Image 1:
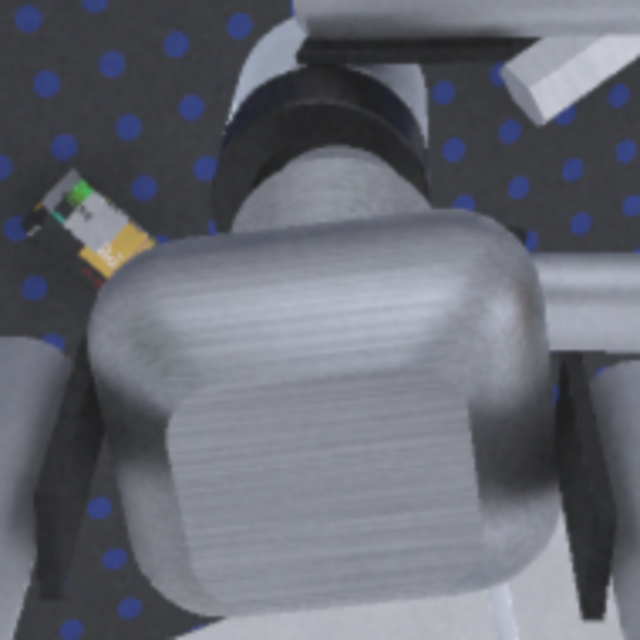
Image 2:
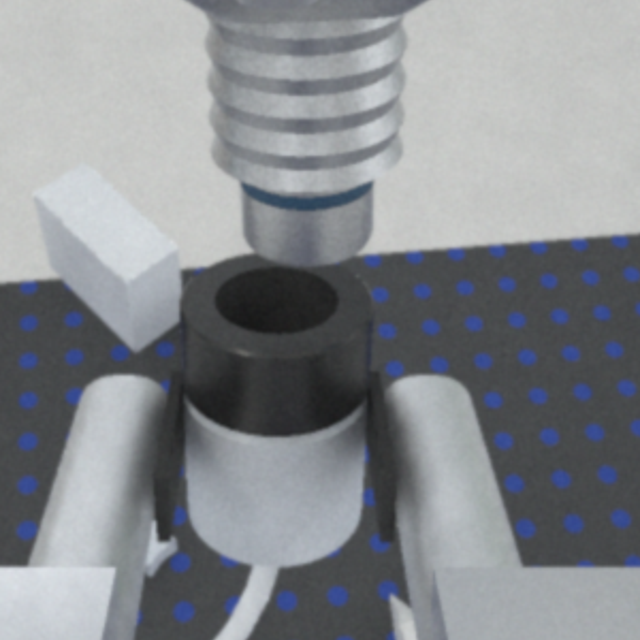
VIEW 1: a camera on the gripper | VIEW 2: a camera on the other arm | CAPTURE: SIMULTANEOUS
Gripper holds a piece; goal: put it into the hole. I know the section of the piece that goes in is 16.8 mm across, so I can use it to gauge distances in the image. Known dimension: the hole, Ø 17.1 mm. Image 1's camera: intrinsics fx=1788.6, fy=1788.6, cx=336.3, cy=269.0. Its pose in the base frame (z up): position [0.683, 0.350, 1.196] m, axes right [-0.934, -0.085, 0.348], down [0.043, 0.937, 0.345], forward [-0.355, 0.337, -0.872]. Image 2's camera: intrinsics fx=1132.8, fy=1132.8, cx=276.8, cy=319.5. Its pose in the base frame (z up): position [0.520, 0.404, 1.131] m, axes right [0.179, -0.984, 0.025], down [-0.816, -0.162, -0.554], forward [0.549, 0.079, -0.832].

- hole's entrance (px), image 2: [276, 299]
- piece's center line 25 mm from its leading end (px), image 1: [334, 311]

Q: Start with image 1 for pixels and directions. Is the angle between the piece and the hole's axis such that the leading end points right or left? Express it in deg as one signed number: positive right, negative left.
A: -1.2
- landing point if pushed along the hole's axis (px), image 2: [305, 311]
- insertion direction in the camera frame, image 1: [0.04, -0.41, 0.91]
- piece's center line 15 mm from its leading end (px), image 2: [306, 127]
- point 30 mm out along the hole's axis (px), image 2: [278, 93]
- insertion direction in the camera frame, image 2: [-0.01, 0.83, 0.56]

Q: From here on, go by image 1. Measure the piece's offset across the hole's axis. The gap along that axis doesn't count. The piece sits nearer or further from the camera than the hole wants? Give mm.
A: Nearer, 4.3 mm.
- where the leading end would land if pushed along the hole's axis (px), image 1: [341, 173]

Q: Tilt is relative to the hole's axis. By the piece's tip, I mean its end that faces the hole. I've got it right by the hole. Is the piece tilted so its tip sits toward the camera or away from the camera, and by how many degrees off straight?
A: Tip toward the camera, 1.5°
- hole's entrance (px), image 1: [319, 204]
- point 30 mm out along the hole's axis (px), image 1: [307, 311]
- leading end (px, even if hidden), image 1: [338, 211]
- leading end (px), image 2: [307, 233]

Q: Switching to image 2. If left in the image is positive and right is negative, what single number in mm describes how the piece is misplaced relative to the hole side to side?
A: -3.9 mm

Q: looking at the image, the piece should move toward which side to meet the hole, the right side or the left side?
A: the left side

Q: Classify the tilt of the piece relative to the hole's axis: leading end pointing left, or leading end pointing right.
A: right

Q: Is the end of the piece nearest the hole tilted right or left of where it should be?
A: right
